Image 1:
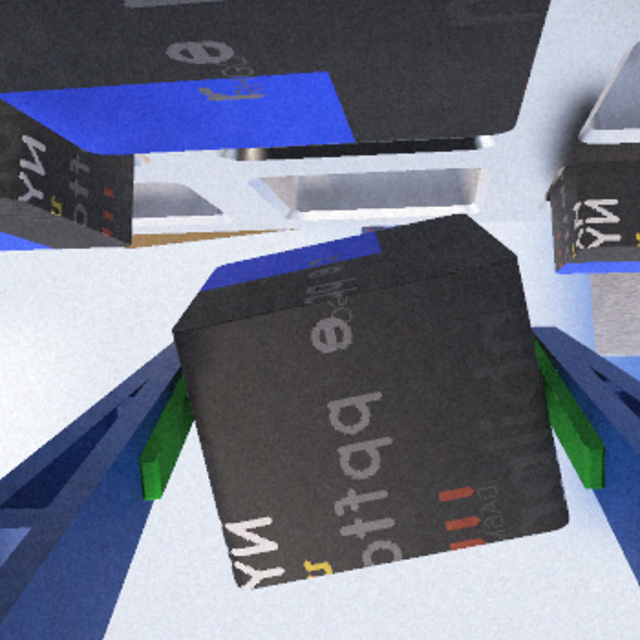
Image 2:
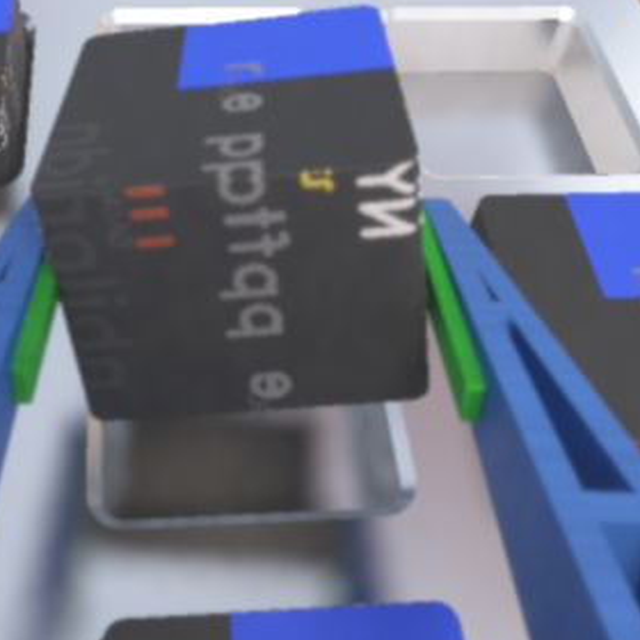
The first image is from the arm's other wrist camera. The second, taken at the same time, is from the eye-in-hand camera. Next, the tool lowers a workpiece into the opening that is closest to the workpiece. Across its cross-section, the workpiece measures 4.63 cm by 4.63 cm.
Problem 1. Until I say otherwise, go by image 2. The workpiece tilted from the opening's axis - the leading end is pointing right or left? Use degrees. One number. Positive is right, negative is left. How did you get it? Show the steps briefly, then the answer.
Leading end at (256, 297)
30 mm back along its center line: (231, 129)
If it were straight, that would be at (275, 174)
The difference has a component of 52.4 px left
At about 7.41 px/mm, that's 52.4 / 7.41 = 7.1 mm
Its tail end leans asin(7.1 / 30) = 14° that way, so its leading end points right
Answer: 14
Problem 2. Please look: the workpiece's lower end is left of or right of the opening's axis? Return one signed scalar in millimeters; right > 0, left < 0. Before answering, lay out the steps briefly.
Leading end at (256, 297), opening at (241, 366)
Gap along the axis ≈ 24.2 mm
Pushed straight in, it lands at (244, 372)
Its miss has a component of 3.5 px right
Scale that way ≈ 5.83 px/mm
Offset = 3.5 / 5.83 = 0.6 mm
Answer: 0.6
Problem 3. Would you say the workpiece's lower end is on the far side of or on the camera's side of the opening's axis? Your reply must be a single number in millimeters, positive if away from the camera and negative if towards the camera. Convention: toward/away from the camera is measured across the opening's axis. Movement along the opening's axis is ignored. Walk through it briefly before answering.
Image 2: leading end at (256, 297), opening at (241, 366)
Image 1: leading end at (340, 262), opening at (340, 115)
Let g be the gap along the axis, d the offset away from image 2's camera, and s the offset to the right in image 2
s ≈ 0.6 mm
In image 2 it looks 10.4 mm out along the axis: 0.47 g + 0.88 d = 10.4
In image 1 it looks 22.7 mm out along the axis: 0.95 g + 0.3 d - 0.03 s = 22.7
Solving: g = 24.3 mm, d = -1.1 mm
Answer: -1.1
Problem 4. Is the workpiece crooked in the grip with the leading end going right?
yes
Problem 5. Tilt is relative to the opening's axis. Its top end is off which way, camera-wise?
Away from the camera.
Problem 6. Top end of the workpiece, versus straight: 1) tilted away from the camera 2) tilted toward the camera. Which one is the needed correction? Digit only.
2
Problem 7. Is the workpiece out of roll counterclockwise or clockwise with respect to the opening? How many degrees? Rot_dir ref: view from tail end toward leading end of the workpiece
5° clockwise
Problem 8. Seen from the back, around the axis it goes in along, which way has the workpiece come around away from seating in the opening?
Clockwise
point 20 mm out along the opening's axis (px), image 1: (342, 237)
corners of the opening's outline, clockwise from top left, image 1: (146, 73), (503, 49), (486, 146), (232, 159)
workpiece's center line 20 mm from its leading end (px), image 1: (367, 384)
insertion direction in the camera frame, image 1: [-0.01, -0.98, 0.20]
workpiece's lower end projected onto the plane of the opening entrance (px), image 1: (337, 113)
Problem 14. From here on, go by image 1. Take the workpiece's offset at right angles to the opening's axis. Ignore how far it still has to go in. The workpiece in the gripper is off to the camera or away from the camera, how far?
To the camera, 1.2 mm.
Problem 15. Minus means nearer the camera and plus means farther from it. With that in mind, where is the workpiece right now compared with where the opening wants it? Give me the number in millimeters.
-1.2 mm
